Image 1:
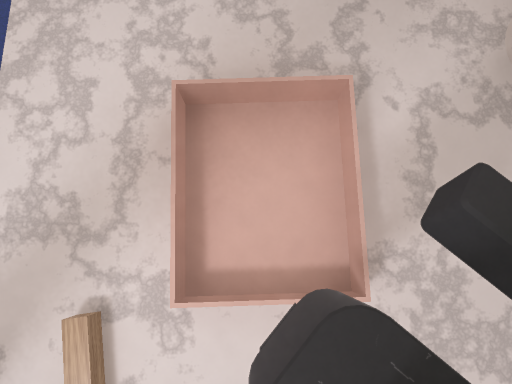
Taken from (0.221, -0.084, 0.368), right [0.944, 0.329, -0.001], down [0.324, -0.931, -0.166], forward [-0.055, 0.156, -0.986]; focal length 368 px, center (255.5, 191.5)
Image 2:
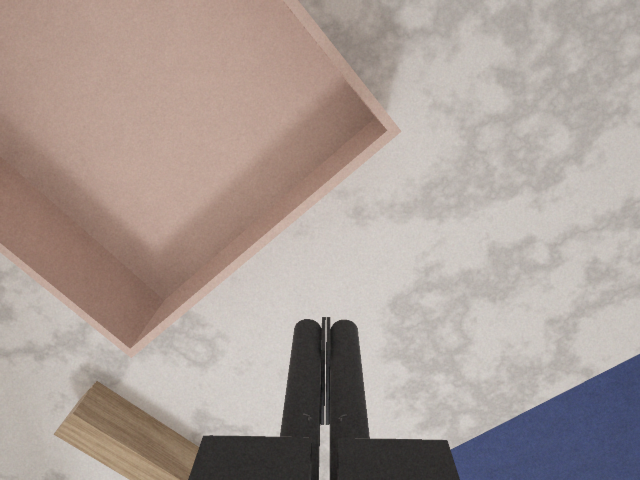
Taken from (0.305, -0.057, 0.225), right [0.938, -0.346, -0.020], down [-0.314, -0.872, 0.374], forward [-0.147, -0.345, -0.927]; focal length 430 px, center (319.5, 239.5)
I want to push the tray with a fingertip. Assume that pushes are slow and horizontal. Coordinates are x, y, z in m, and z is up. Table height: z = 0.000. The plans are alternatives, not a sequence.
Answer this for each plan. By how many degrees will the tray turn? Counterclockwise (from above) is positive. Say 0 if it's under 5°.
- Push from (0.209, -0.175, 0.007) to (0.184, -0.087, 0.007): -16
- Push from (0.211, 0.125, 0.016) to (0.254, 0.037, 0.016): -22
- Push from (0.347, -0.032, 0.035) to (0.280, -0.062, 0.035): -13
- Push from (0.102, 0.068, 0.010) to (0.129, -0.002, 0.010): 19
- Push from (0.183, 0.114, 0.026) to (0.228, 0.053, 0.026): -13
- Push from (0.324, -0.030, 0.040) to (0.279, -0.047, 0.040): -10
